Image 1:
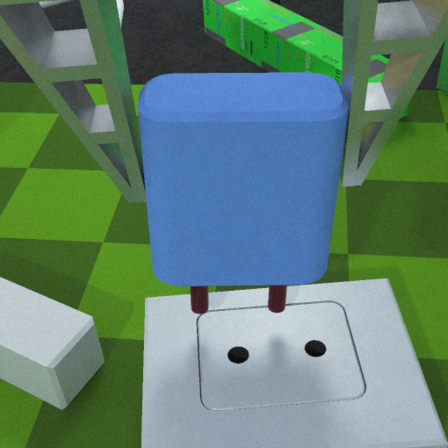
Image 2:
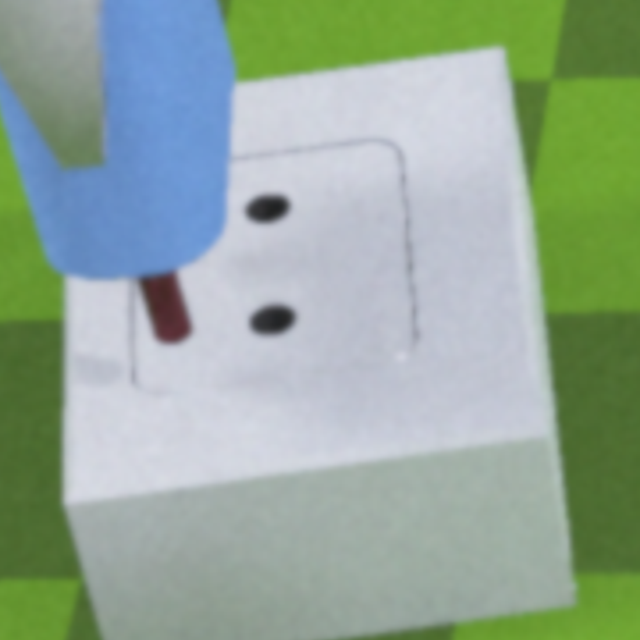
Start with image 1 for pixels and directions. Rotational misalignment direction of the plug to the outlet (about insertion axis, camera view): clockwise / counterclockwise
clockwise

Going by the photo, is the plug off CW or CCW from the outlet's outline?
It's off 3° CW.

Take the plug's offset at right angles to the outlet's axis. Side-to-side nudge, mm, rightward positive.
9.4 mm

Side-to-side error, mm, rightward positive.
-9.4 mm

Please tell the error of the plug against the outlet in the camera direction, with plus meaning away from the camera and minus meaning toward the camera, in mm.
+8.2 mm

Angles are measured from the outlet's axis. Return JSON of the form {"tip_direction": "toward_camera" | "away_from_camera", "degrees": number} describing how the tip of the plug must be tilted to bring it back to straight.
{"tip_direction": "away_from_camera", "degrees": 3}

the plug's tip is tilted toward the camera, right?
yes

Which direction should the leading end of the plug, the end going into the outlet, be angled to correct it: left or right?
right

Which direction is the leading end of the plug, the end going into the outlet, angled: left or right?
left
